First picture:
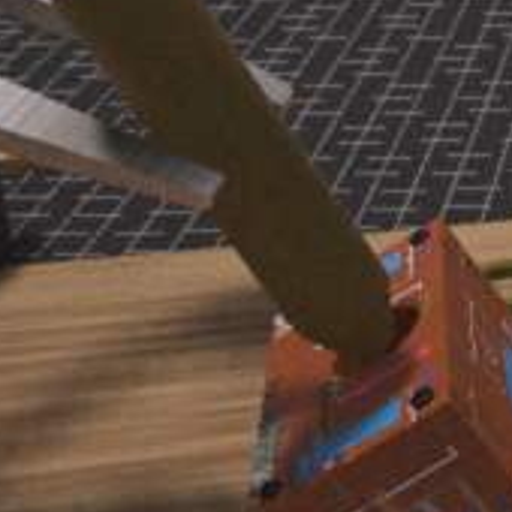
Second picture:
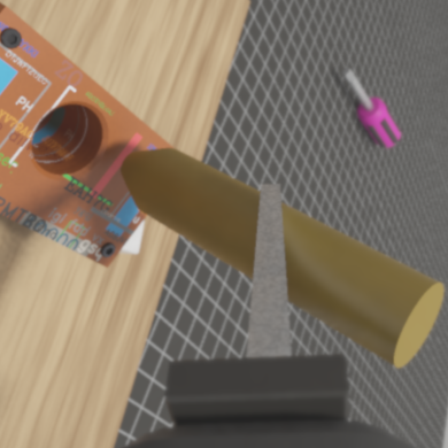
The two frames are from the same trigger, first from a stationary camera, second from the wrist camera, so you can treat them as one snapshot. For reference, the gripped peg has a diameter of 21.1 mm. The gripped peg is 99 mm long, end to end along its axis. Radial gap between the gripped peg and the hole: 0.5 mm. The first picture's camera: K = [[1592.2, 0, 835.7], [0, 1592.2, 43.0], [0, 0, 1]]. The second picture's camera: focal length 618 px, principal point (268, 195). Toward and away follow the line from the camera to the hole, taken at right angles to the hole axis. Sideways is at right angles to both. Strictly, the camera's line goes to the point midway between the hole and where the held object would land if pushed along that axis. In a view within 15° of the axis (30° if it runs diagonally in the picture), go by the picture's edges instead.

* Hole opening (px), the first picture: (372, 337)
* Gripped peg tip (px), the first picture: (372, 345)
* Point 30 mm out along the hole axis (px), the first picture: (290, 236)
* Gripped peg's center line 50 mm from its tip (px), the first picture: (243, 162)
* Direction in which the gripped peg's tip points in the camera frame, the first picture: [0.35, 0.79, 0.50]
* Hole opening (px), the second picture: (70, 141)
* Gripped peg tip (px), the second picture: (133, 165)
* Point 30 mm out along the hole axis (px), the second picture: (125, 184)
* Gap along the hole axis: 7.0 mm
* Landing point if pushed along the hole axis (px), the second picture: (121, 157)
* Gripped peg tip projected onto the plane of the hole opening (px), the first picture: (392, 369)
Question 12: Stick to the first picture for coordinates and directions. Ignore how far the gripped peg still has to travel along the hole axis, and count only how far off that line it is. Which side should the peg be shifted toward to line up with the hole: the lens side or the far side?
the far side
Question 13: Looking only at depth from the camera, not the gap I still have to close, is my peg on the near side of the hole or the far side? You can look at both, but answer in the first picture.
It's on the near side.
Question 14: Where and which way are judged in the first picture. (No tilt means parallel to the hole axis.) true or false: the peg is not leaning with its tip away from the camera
false
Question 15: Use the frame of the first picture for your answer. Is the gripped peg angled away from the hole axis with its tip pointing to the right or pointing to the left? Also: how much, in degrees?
Left, 3°
